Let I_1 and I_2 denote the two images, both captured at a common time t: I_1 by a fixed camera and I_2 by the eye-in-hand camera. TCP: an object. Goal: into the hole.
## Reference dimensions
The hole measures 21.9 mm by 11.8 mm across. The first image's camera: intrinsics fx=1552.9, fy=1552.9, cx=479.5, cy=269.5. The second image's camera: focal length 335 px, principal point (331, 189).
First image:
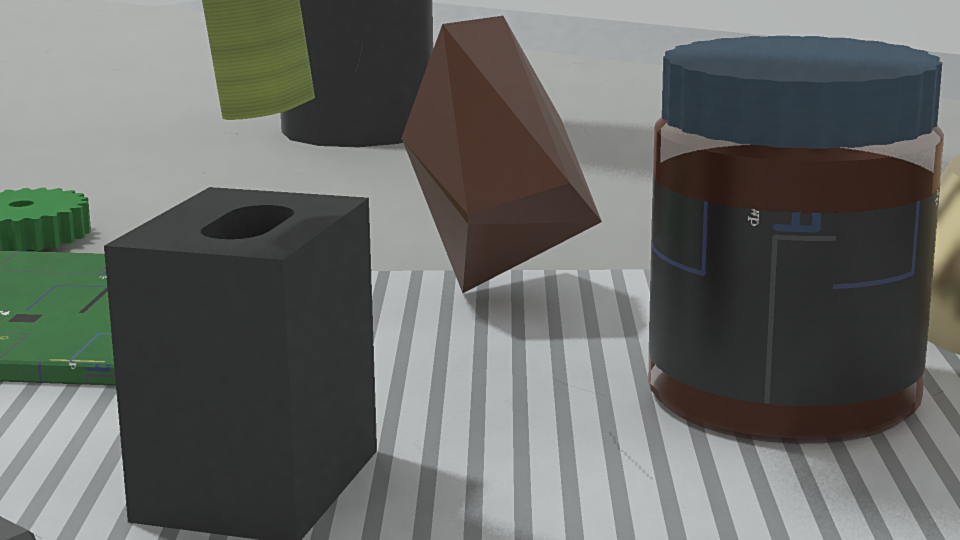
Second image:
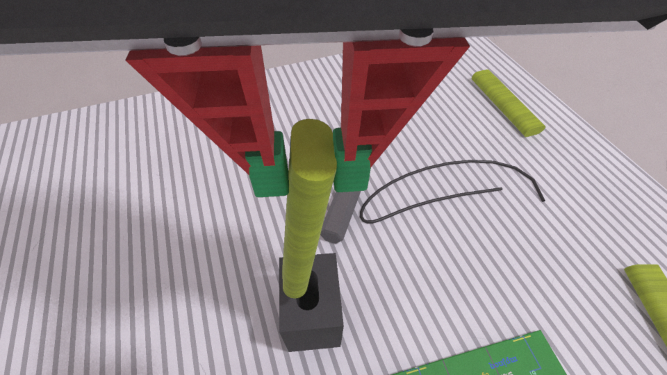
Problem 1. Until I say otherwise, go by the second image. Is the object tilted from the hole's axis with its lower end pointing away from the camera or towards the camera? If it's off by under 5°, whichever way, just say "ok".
ok

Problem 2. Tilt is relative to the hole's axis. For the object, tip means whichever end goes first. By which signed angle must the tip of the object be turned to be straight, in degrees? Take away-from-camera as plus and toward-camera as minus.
-2°

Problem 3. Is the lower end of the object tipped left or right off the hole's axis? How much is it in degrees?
7° left

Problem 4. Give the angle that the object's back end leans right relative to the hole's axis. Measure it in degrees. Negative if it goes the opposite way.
+7

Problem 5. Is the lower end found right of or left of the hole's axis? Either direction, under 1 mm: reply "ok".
left
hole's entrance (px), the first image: (248, 221)
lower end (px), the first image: (269, 107)
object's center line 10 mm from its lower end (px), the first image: (259, 47)
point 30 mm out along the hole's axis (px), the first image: (238, 46)
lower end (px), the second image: (294, 275)
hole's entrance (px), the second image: (307, 289)
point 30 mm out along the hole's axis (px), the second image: (303, 265)
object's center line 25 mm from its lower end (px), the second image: (297, 253)
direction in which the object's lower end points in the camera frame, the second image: [-0.14, 0.57, 0.81]
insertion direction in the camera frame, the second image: [-0.01, 0.59, 0.81]
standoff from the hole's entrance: 20.0 mm
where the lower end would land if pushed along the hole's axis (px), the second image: (297, 290)
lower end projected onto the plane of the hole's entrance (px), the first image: (275, 223)

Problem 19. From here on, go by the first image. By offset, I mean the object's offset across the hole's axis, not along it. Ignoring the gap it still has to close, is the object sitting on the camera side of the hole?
Yes

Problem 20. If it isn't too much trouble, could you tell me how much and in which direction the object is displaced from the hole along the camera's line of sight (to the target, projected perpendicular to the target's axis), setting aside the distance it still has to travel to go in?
1.9 mm toward the camera
